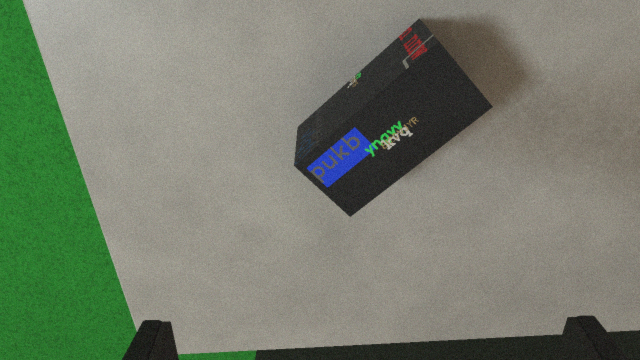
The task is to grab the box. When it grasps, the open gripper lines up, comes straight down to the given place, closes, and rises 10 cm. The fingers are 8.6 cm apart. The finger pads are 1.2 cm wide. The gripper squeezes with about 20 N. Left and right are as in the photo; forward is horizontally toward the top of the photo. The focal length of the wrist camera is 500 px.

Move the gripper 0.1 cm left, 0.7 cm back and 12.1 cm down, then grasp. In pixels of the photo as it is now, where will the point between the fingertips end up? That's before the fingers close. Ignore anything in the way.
[341, 139]

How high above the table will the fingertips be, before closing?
1.9 cm

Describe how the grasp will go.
It's held firmly, and lifts cleanly.
